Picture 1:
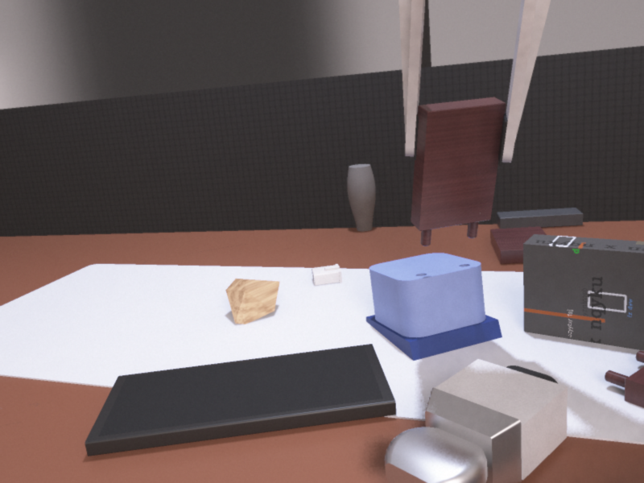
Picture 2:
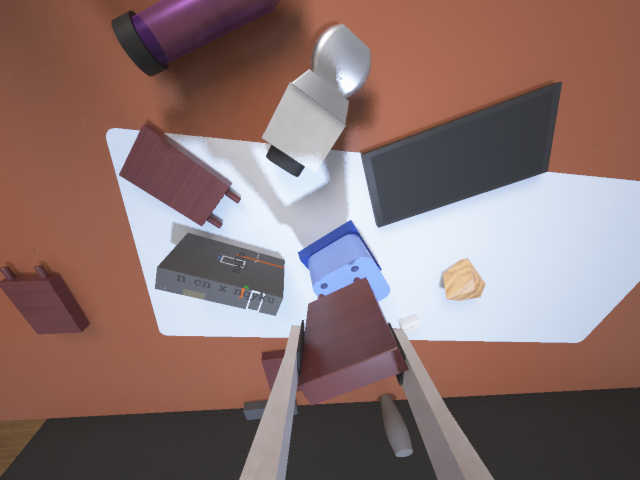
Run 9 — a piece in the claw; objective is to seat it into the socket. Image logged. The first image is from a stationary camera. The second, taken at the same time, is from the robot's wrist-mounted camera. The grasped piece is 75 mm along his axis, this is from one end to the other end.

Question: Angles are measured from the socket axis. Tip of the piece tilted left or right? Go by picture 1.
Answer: Left

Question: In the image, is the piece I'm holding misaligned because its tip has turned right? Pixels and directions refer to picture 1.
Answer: No

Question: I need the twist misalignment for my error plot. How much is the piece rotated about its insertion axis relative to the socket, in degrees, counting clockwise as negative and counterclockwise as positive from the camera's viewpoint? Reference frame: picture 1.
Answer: -5°

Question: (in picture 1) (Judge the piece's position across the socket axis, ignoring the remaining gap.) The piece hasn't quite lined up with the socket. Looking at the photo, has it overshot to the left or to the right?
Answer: It has overshot to the right.

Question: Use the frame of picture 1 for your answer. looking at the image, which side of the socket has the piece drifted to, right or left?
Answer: right

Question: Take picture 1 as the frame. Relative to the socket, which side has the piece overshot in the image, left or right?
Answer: Right

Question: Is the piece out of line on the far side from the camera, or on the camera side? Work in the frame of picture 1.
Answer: On the camera side, 6 mm.

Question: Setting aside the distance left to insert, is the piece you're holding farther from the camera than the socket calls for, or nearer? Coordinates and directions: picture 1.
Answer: Nearer

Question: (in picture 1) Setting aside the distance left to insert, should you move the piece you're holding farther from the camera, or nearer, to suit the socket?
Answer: Farther

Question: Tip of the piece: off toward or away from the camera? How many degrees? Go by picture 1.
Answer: Away, 19°

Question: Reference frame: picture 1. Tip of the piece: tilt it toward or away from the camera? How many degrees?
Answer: Toward, 19°

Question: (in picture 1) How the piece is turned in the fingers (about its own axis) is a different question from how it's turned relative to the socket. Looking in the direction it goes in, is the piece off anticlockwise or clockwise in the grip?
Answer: anticlockwise

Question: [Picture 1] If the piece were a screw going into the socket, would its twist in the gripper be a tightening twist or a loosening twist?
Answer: It would be a loosening twist of 28 degrees.
